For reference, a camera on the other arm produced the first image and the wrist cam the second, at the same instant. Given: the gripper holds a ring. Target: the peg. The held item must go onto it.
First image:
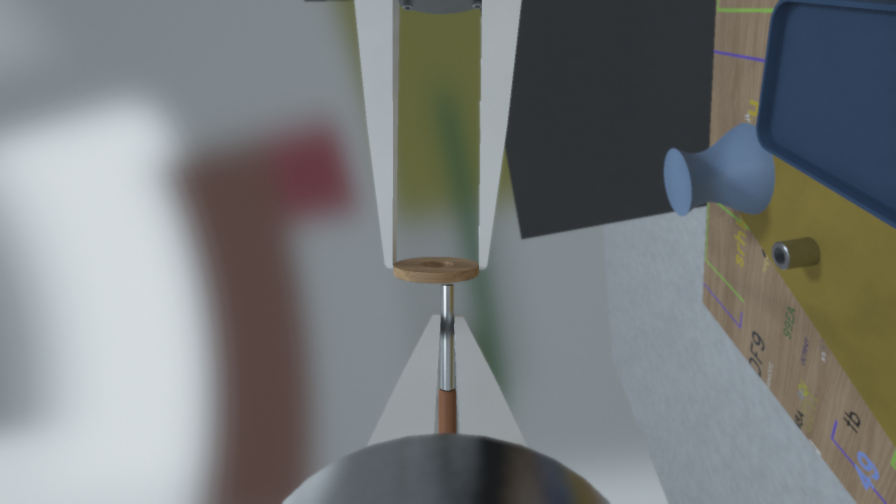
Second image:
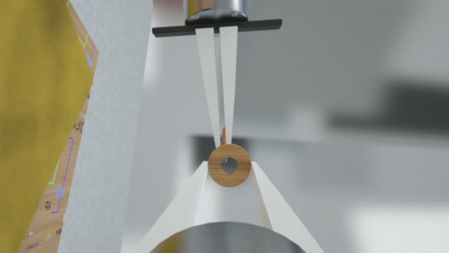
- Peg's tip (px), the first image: [447, 283]
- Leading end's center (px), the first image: [436, 273]
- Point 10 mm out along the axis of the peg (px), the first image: [447, 261]
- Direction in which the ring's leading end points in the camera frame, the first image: [0.00, 0.99, 0.16]
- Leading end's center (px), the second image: [229, 164]
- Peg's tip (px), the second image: [223, 159]
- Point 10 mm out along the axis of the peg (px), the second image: [223, 162]
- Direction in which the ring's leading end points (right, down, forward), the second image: [0.02, -0.05, 1.00]
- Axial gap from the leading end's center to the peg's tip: 4 mm
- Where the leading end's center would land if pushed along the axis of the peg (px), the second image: [229, 163]
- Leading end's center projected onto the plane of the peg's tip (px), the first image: [436, 282]
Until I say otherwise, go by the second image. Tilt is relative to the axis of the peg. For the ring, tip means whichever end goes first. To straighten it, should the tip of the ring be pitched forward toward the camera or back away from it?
The tip should be pitched forward toward the camera.
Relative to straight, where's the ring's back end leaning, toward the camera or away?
It's leaning toward the camera.
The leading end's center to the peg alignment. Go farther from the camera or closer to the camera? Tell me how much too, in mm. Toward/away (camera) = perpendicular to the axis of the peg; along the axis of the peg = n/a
4 mm closer
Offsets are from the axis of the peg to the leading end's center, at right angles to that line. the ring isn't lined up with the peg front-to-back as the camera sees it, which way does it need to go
forward, toward the camera
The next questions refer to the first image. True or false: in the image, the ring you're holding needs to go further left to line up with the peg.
False
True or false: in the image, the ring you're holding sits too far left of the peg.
True
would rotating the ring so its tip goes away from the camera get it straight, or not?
no
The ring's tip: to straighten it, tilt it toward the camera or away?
Toward, by 7°.
